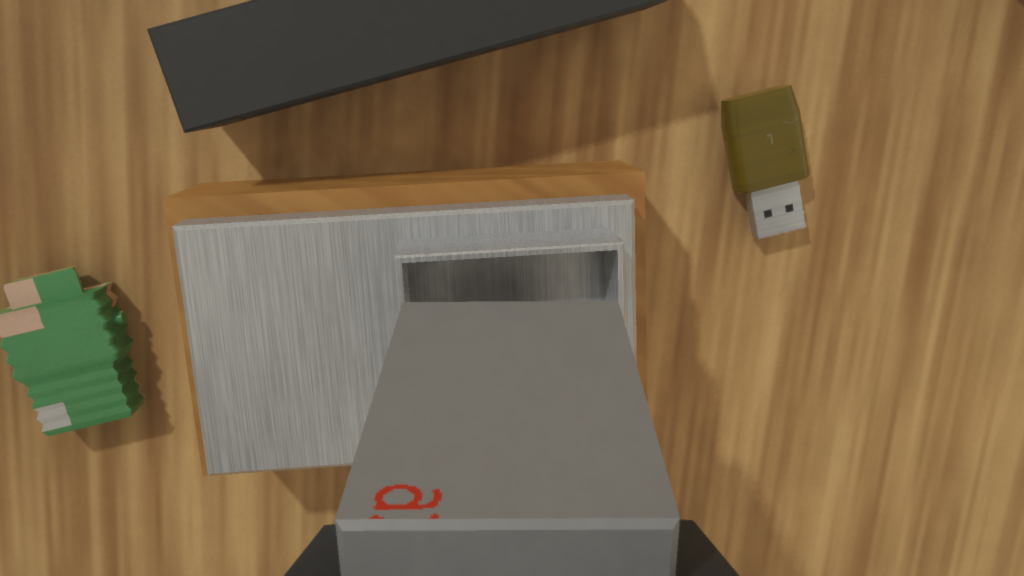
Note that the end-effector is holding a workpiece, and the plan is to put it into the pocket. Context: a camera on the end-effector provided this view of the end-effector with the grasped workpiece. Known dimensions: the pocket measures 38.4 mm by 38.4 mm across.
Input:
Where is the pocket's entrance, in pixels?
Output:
(515, 359)
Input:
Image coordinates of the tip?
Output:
(511, 393)
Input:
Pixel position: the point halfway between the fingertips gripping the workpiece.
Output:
(509, 533)
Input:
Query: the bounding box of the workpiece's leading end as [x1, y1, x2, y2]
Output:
[408, 303, 612, 476]
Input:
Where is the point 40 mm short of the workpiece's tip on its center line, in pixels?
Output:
(509, 550)
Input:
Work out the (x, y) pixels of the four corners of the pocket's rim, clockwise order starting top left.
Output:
(401, 263), (617, 249), (621, 449), (417, 464)
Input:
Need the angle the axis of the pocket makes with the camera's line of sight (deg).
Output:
19°
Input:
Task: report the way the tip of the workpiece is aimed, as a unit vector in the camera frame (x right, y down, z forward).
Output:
[0.00, -0.38, 0.93]
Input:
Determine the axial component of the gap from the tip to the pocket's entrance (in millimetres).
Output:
11.9 mm
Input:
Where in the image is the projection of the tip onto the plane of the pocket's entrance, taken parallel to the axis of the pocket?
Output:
(506, 370)
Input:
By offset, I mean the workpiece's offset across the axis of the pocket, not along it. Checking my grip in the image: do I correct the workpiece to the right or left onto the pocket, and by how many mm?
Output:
Right, 2.0 mm
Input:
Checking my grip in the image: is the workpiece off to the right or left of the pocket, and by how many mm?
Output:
Left, 2.0 mm
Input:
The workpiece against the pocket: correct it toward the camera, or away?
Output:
toward the camera
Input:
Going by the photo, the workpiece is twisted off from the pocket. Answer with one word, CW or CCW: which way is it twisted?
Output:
CW
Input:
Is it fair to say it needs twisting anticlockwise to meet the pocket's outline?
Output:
Yes
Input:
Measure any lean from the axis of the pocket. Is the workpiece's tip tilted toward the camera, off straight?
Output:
Yes.
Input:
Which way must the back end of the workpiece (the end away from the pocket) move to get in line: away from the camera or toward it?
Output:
Toward it
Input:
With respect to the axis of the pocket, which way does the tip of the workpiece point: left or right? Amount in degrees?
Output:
Right, 6°
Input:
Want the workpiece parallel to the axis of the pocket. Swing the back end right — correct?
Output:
Yes
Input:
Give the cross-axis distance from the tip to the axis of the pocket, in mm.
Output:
2.7 mm
